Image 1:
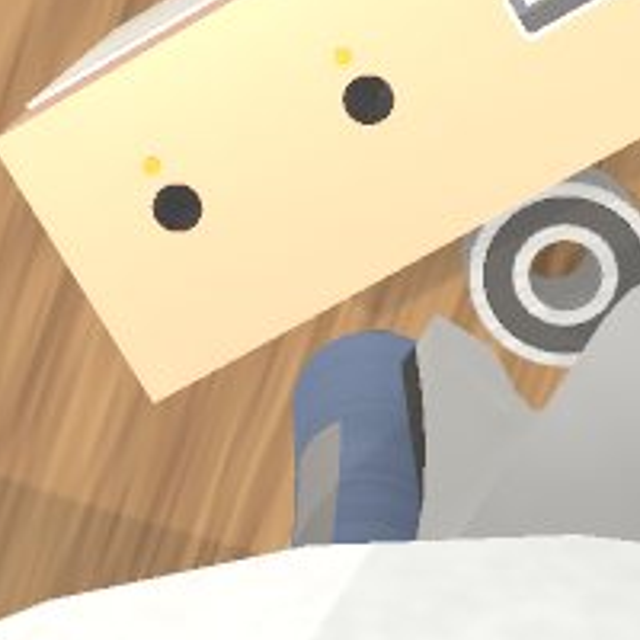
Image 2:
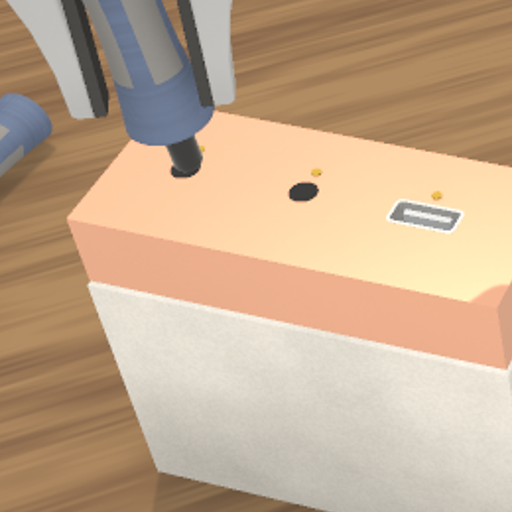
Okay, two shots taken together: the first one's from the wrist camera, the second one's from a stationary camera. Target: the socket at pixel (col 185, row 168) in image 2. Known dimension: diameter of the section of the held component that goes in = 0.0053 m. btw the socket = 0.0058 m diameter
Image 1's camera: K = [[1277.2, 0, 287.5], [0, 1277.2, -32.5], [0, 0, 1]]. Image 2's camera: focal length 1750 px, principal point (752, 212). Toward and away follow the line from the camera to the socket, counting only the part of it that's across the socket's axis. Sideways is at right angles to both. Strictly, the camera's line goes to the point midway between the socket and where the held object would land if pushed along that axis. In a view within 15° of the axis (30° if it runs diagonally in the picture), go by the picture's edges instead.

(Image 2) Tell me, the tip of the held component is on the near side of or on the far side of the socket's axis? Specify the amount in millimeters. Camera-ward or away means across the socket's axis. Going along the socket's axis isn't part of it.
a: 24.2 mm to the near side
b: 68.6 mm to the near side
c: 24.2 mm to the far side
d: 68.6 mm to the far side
a

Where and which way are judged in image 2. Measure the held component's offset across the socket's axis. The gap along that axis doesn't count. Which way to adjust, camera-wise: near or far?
Far.

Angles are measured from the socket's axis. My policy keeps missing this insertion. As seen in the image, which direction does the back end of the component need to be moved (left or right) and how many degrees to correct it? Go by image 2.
Right, 4.2 degrees

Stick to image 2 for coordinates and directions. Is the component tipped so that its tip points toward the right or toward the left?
Its tip points toward the right.

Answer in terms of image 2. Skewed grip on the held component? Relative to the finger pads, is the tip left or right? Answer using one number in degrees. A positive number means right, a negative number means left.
+6.6

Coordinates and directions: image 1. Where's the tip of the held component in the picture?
(380, 350)

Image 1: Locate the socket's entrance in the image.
(177, 208)

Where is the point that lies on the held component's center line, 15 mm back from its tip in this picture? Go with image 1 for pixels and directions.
(375, 434)

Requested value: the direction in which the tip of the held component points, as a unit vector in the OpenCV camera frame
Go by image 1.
[0.10, -0.19, 0.98]

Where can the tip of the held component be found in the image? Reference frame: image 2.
(189, 163)

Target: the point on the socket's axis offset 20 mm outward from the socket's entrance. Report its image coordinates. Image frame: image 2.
(161, 89)

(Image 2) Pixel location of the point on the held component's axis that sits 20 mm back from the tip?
(154, 77)

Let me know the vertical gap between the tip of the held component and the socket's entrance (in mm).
20.7

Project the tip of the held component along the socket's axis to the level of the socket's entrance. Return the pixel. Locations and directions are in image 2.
(214, 246)

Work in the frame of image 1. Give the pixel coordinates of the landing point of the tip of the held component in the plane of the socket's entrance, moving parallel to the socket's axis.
(379, 274)

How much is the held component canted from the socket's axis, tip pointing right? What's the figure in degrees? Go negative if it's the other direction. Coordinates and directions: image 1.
+1.2
